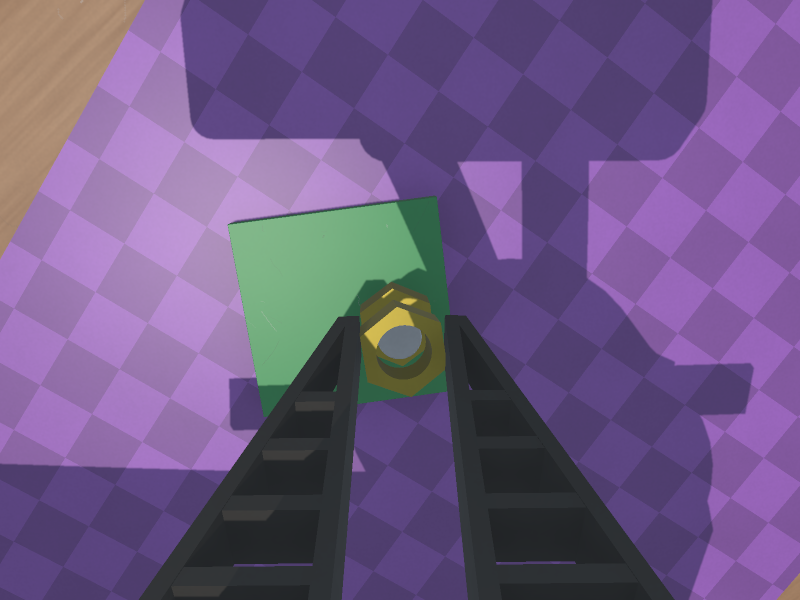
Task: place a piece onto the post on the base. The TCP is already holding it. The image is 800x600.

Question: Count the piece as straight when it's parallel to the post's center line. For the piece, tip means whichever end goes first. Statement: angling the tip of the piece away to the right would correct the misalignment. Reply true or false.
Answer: true
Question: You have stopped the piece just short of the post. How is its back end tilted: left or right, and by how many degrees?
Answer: Right, 3°
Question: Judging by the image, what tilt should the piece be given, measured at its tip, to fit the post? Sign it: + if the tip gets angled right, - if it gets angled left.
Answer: 3°
